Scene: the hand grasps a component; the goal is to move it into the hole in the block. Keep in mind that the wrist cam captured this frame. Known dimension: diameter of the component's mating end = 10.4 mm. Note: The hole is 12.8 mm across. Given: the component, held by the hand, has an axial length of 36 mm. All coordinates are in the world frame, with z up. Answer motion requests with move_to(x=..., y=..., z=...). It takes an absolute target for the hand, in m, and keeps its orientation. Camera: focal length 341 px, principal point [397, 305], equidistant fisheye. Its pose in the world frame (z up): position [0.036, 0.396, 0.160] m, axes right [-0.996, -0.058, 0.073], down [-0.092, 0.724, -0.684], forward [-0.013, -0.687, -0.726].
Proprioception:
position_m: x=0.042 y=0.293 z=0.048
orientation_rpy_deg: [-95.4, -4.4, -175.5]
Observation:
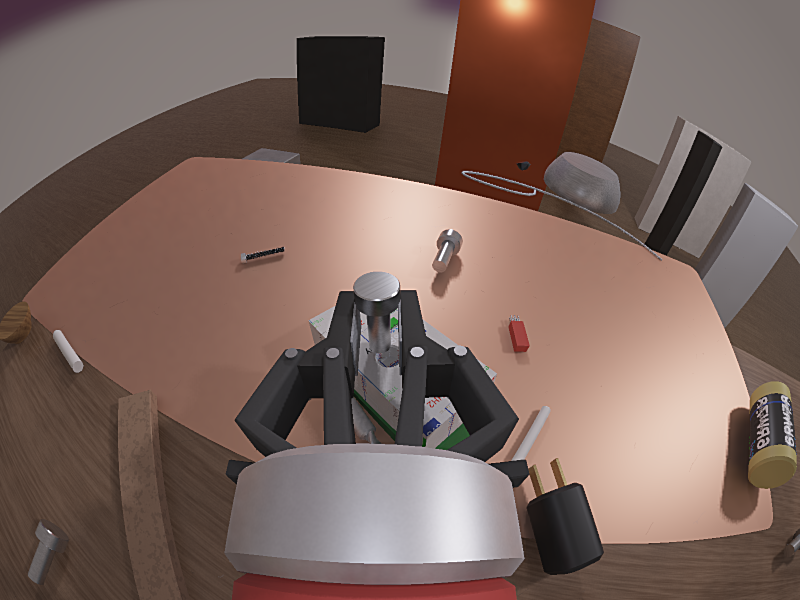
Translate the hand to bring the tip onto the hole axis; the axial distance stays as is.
move_to(x=0.038, y=0.297, z=0.049)

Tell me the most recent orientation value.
[-95.4, -4.4, -175.5]

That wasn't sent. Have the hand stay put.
move_to(x=0.042, y=0.293, z=0.048)
